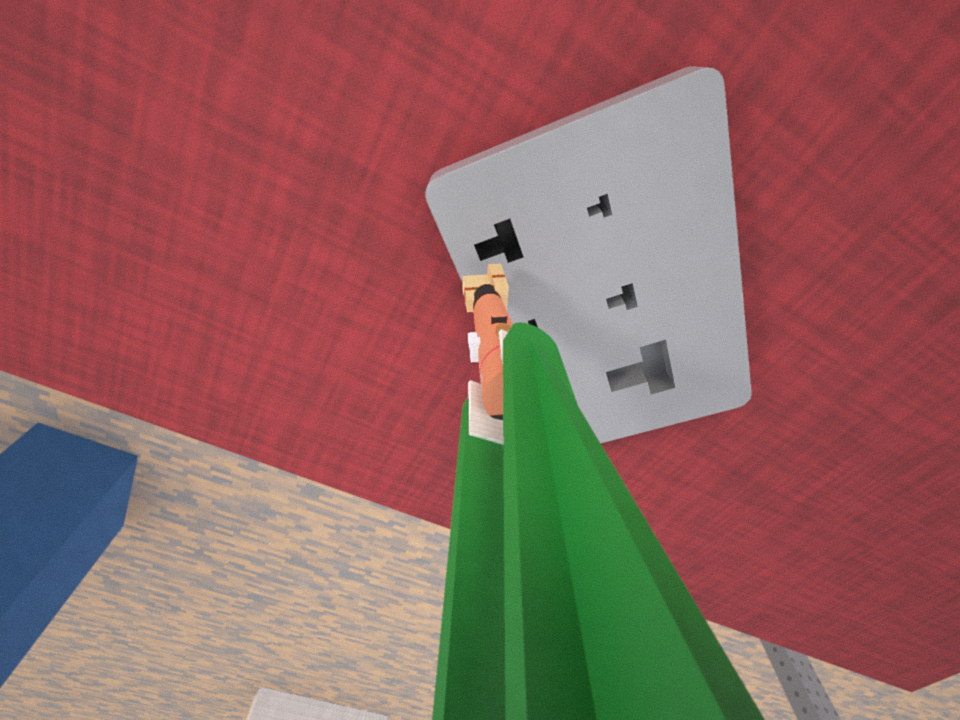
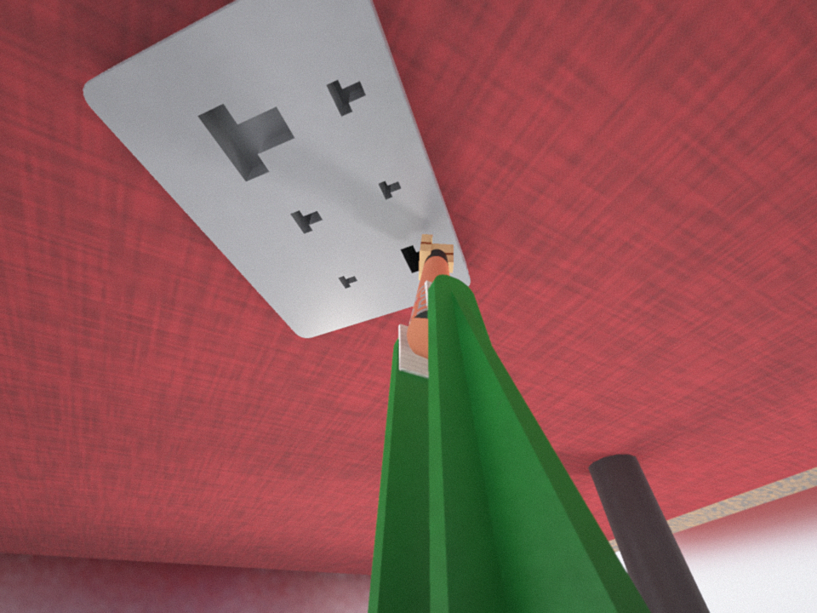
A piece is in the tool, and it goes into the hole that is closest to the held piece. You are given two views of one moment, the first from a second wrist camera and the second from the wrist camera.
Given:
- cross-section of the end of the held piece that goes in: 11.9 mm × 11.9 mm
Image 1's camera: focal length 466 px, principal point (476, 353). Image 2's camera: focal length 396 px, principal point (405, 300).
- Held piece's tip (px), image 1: (480, 280)
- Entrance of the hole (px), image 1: (496, 245)
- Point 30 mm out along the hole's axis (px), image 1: (499, 285)
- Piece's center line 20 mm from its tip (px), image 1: (491, 318)
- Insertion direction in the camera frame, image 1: [0.01, -0.54, 0.84]
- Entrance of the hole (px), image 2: (421, 256)
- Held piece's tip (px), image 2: (437, 248)
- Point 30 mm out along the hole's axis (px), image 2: (428, 309)
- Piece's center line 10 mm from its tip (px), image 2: (436, 261)
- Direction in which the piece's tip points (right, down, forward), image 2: [0.10, -0.59, 0.80]
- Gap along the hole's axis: 6.8 mm
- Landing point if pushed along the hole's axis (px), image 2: (435, 237)
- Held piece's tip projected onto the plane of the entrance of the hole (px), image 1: (481, 271)
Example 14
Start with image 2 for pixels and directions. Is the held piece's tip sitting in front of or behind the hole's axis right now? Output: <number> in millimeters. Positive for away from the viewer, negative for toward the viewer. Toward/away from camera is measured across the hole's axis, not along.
-8.0
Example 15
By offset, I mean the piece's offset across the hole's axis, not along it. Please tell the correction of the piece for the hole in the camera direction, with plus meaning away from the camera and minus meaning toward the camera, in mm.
+8.0 mm
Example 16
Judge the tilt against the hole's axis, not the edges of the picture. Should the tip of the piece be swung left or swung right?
It should be swung left.
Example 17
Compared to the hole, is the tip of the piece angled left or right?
Right.
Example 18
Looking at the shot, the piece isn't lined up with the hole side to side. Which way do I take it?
Left
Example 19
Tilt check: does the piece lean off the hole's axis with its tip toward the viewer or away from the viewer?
Away
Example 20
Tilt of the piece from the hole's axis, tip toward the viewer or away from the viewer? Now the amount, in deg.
Away, 10°
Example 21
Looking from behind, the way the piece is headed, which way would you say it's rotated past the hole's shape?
Clockwise.
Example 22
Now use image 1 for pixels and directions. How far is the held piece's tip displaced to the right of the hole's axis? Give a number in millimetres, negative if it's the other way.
-5.3
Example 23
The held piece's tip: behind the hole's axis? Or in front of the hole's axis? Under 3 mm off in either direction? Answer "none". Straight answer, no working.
Behind
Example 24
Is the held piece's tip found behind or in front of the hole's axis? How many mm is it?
Behind, 8.8 mm
